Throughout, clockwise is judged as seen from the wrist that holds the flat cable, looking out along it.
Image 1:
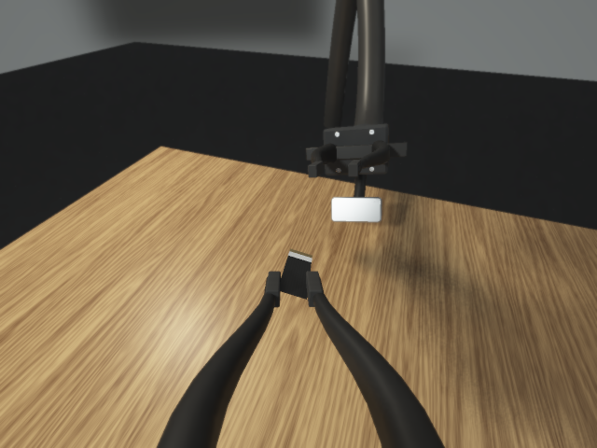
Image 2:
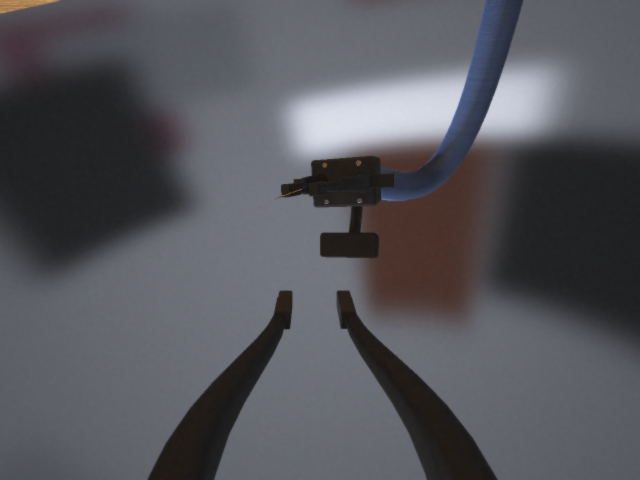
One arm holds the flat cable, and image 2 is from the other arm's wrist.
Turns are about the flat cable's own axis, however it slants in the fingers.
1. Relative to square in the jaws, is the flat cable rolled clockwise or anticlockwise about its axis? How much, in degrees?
15 deg clockwise
